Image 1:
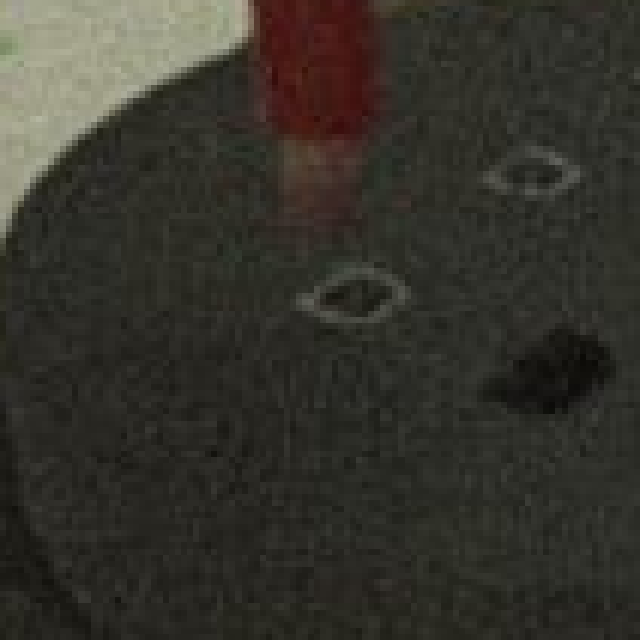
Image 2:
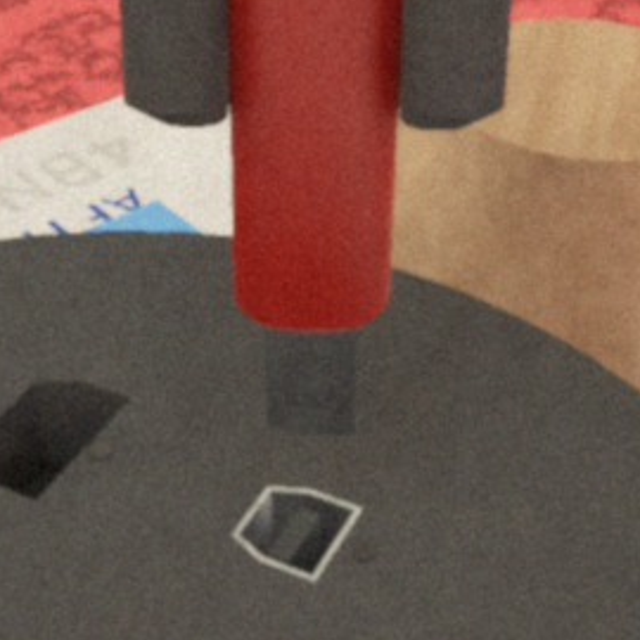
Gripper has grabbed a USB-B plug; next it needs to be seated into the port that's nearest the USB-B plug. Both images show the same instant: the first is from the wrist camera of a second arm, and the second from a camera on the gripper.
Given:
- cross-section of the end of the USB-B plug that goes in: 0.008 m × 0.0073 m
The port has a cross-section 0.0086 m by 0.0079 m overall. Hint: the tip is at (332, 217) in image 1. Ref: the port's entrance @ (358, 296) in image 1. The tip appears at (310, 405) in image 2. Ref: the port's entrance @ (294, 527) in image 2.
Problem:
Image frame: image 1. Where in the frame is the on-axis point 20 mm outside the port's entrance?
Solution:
(344, 135)

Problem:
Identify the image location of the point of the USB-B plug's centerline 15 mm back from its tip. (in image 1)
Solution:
(321, 90)

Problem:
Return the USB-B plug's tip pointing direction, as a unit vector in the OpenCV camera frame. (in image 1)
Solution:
[0.01, 0.81, 0.58]

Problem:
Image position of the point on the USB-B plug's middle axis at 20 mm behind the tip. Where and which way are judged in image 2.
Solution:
(312, 208)

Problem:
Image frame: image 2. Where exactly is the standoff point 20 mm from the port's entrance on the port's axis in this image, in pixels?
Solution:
(295, 347)

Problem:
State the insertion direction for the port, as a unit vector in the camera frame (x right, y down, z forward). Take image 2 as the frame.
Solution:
[-0.01, 0.86, 0.51]

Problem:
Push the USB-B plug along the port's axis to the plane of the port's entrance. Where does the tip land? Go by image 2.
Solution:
(308, 504)

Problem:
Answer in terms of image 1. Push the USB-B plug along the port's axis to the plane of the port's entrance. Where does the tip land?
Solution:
(341, 308)

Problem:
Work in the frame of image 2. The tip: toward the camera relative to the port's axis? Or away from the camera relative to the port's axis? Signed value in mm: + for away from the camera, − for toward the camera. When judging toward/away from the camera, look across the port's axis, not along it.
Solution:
3

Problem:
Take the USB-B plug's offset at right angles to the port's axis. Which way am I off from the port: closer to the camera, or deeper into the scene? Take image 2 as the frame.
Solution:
Deeper into the scene.

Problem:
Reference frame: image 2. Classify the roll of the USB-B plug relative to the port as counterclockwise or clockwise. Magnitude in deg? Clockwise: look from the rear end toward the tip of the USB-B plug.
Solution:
counterclockwise, 26°

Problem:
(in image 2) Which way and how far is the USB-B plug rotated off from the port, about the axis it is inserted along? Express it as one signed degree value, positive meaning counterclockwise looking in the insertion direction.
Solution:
+26°

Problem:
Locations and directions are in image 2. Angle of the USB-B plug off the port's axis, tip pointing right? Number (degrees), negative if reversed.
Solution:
0

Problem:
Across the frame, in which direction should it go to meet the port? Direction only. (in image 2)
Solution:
left

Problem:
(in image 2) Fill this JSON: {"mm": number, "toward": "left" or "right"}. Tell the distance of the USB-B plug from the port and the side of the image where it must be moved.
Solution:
{"mm": 1, "toward": "left"}

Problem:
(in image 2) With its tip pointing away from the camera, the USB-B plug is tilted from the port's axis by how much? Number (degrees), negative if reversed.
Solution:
0
